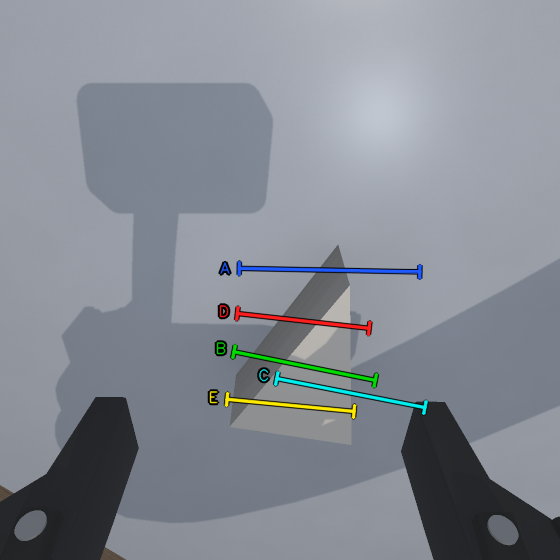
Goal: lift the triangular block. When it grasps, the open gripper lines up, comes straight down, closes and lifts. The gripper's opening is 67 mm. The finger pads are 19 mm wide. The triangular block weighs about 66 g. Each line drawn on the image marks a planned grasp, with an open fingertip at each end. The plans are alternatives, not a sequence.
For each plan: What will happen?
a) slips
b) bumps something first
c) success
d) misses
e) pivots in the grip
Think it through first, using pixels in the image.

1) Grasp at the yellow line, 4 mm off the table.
Open fingertips: [227, 399] and [354, 411]
Way in: clear.
The fingers overlap it by 27 mm from their tips.
They meet a corner or a slope.
That's too steep for friction to hold.
Answer: a

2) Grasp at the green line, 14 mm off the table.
Open fingertips: [233, 351] and [375, 380]
Way in: clear.
The fingers overlap it by 18 mm from their tips.
Width at the pads: 44 mm
Once gripped, the pads press on it about 20° from head-on.
Weight: about 66 g
Center of mass: [305, 367], 1 mm horizontally from the middle of where it's gripped
The pads can hold that.
Answer: c

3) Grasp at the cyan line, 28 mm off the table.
Open fingertips: [276, 378] and [424, 407]
Way in: a finger hits the triangular block at [255, 397].
Answer: b
